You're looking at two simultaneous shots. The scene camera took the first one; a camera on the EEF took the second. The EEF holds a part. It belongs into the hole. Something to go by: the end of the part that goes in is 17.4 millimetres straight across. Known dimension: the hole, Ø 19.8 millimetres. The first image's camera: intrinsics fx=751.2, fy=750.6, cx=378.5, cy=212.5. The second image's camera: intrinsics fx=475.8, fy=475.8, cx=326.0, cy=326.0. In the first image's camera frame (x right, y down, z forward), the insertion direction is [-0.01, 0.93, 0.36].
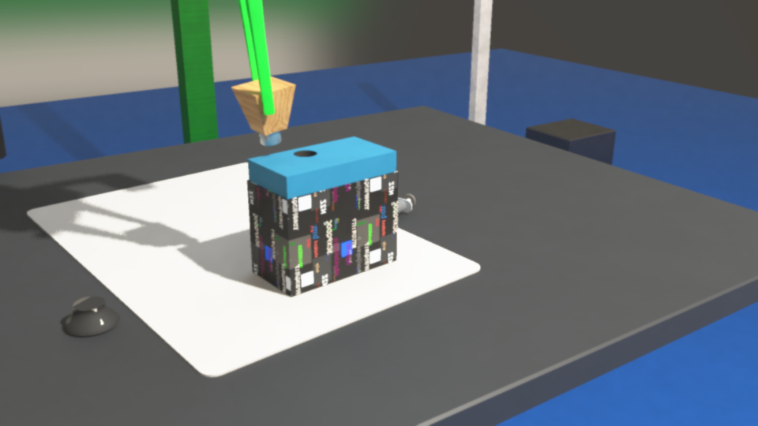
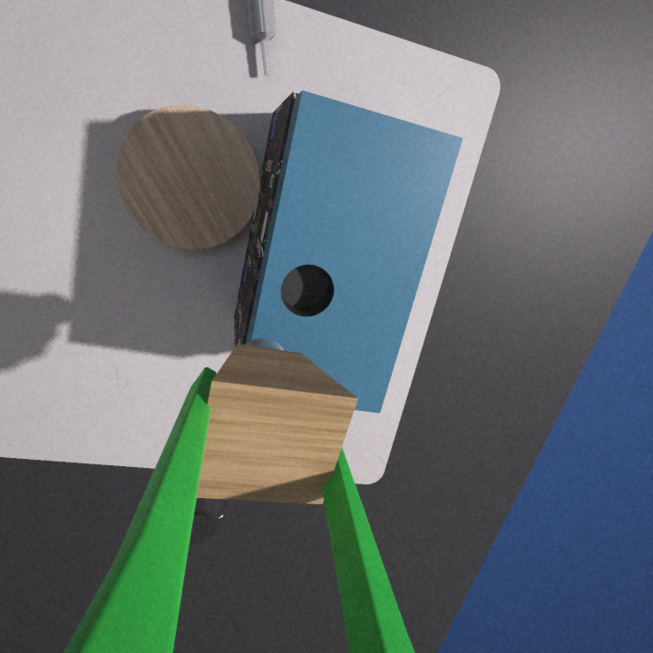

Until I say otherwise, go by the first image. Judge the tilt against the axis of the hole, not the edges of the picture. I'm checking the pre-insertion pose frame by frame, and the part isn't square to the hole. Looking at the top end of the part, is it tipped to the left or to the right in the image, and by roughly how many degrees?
To the left, about 5°
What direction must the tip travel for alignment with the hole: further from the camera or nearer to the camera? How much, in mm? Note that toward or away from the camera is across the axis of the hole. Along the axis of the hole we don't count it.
further, 2 mm
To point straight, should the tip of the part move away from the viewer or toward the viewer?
toward
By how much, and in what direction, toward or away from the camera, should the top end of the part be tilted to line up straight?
5° away from the camera
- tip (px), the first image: (271, 142)
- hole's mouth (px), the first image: (305, 153)
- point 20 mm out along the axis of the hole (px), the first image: (304, 130)
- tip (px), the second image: (261, 358)
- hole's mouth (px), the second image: (307, 291)
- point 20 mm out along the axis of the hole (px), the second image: (317, 306)
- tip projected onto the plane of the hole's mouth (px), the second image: (259, 347)
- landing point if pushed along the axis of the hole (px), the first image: (271, 155)
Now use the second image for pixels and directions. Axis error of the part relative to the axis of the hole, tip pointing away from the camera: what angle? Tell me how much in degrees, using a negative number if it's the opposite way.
-6
